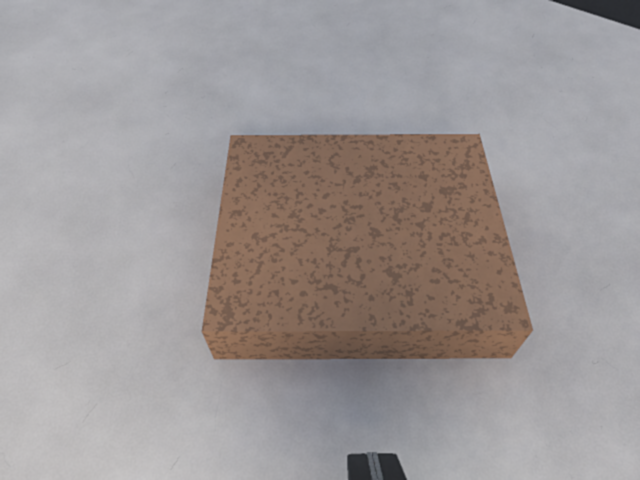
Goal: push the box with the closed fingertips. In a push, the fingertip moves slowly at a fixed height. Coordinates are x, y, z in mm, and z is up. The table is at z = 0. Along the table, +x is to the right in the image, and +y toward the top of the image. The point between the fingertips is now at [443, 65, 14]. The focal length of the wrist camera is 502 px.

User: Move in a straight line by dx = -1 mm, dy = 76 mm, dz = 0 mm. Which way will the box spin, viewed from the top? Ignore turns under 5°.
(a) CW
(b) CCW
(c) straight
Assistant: c

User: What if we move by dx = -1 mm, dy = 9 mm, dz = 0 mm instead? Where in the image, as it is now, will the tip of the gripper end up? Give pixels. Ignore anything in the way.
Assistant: [368, 432]

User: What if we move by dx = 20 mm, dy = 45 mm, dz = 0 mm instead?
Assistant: [416, 334]

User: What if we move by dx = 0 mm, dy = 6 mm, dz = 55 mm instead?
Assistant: [387, 385]
